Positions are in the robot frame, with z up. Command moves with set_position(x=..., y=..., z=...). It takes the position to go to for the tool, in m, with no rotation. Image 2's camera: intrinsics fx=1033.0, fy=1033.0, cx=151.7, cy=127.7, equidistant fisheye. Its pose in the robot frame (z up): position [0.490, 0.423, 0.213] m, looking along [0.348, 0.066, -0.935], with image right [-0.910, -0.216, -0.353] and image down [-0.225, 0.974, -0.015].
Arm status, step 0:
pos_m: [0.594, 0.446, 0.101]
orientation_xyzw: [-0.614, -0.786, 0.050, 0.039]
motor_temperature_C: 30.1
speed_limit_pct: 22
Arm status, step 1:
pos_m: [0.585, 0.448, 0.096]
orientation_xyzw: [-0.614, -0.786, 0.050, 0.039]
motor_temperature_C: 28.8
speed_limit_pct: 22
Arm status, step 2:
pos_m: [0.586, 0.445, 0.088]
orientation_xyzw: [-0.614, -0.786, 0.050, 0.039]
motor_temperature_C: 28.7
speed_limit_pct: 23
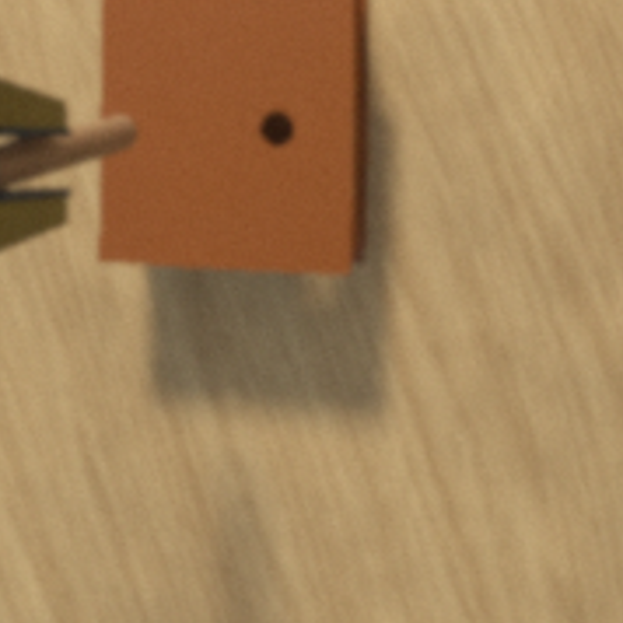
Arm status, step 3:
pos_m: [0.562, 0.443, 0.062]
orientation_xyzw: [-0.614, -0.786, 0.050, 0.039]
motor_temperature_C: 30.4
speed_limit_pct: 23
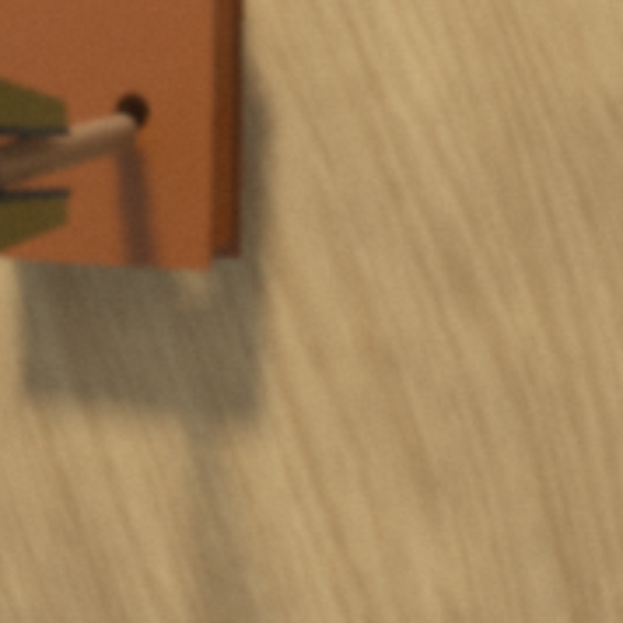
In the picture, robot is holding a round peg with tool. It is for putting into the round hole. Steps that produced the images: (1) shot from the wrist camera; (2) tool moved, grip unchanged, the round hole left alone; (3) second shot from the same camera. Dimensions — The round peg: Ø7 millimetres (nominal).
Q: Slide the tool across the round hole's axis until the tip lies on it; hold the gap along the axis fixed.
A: set_position(x=0.562, y=0.439, z=0.062)
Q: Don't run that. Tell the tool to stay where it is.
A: set_position(x=0.562, y=0.443, z=0.062)
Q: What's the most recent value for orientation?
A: [-0.614, -0.786, 0.050, 0.039]
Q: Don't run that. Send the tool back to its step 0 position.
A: set_position(x=0.594, y=0.446, z=0.101)
